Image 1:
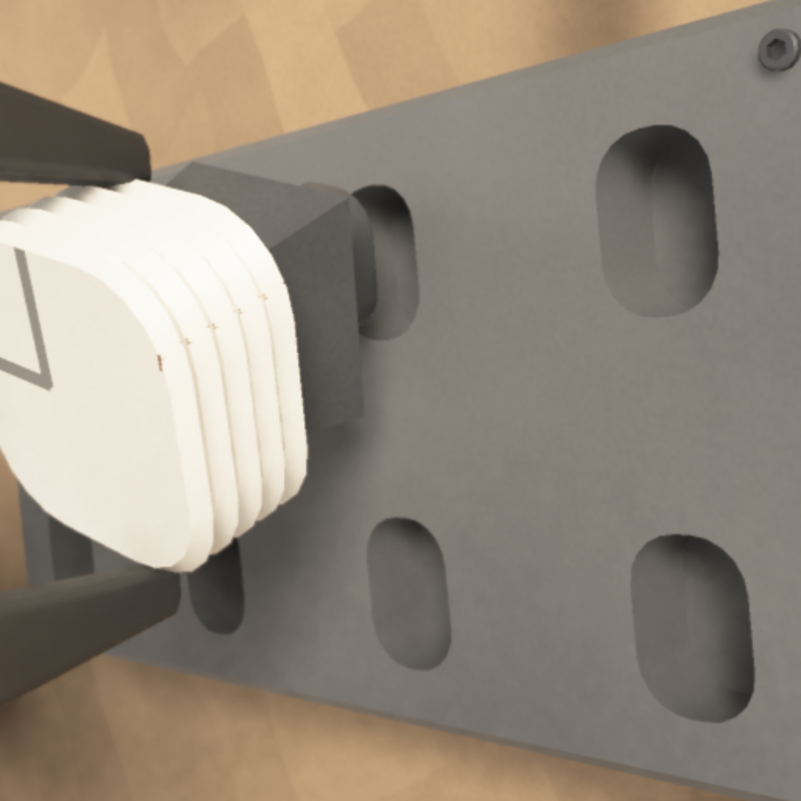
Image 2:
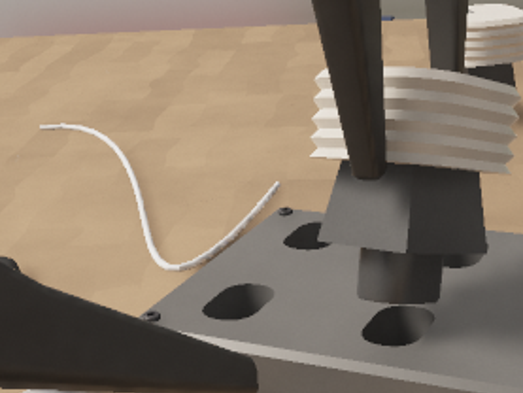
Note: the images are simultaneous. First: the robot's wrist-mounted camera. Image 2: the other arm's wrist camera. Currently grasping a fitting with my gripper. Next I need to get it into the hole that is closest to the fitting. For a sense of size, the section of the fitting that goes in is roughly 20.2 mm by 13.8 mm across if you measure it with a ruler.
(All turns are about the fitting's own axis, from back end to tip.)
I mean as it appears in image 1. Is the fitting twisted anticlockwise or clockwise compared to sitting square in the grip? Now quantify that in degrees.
19.6° clockwise
